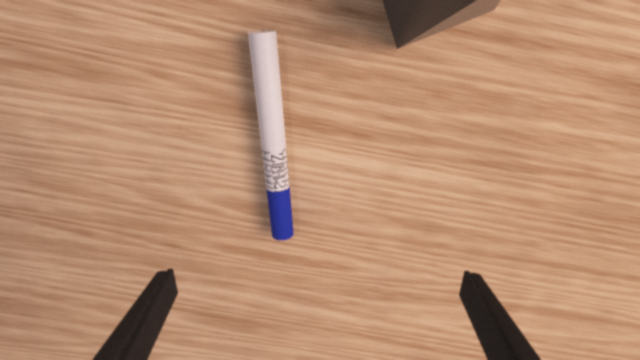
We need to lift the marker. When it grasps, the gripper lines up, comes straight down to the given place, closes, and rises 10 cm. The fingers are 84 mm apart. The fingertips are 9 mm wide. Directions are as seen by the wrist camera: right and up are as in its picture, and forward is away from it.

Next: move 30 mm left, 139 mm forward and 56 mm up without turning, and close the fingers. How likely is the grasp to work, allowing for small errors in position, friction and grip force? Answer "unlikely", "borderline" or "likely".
likely

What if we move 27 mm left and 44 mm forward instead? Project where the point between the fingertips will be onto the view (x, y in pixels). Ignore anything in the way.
(251, 253)

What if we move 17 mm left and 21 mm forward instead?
(269, 265)

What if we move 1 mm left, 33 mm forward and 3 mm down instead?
(315, 265)
